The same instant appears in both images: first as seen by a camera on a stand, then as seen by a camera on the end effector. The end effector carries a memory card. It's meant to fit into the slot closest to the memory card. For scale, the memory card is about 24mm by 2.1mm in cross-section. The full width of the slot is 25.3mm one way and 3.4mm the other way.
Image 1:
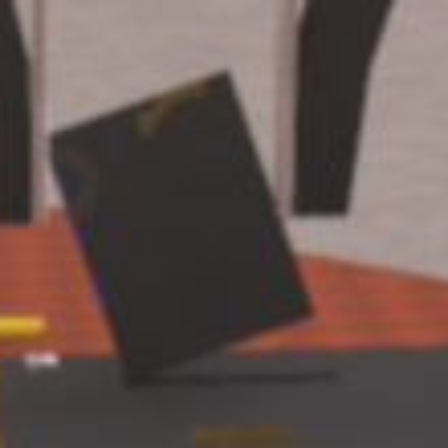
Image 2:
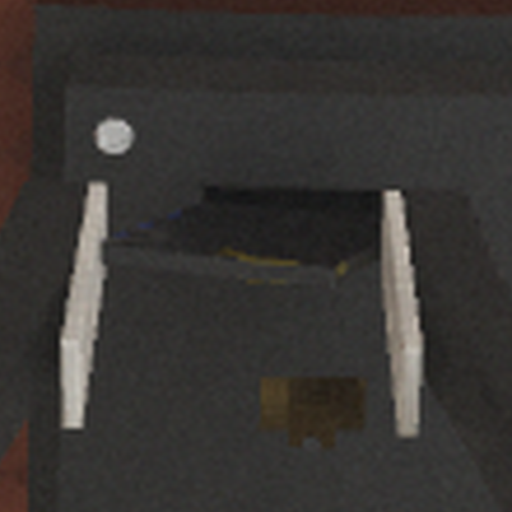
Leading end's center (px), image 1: [220, 348]
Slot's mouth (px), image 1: [230, 378]
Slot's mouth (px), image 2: [320, 205]
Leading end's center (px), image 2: [310, 219]
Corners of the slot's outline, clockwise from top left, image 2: [205, 188], [435, 192], [434, 220], [204, 216]
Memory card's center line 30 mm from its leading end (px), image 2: [217, 263]
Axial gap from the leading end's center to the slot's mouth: 4 mm
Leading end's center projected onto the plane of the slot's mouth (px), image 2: [309, 209]
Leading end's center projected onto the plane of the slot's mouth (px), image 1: [220, 379]
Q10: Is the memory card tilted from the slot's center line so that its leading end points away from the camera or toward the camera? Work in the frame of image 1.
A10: Toward
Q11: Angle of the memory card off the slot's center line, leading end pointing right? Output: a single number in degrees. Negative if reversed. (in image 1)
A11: 19
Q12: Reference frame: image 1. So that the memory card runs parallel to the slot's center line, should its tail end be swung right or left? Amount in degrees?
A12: Right, 19°
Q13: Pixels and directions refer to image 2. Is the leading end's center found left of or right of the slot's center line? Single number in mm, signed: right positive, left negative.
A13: -1
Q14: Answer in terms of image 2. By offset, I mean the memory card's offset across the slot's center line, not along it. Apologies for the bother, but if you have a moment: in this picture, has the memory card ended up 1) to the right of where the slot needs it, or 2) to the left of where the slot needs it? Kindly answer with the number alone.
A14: 2
